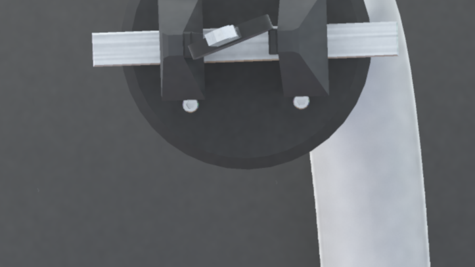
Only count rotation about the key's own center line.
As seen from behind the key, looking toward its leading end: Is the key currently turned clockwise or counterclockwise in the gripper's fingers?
clockwise

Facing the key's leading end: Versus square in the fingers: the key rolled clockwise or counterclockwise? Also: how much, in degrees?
counterclockwise, 20 deg
